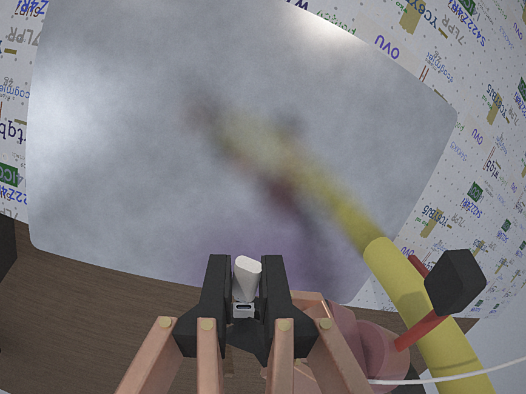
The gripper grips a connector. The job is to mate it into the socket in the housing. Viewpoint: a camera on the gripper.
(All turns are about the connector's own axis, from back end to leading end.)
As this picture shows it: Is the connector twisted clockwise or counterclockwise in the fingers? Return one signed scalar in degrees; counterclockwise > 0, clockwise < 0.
-23
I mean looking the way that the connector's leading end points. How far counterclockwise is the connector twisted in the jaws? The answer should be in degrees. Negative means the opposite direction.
-23
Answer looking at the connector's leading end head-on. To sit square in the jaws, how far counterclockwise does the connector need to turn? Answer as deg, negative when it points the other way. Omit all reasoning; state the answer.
-23
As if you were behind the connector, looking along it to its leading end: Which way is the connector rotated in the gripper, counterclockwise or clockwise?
Clockwise
